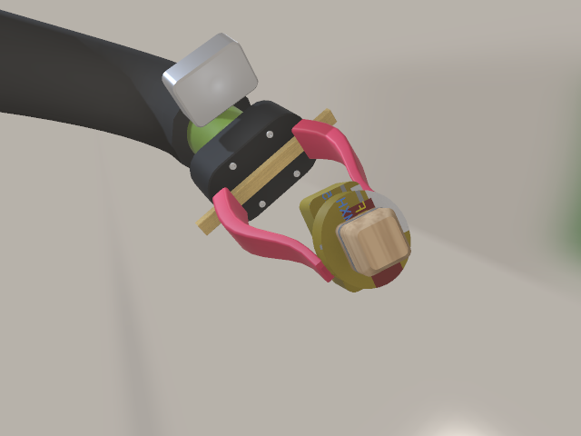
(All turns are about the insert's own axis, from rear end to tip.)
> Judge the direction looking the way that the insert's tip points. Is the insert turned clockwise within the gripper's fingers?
No
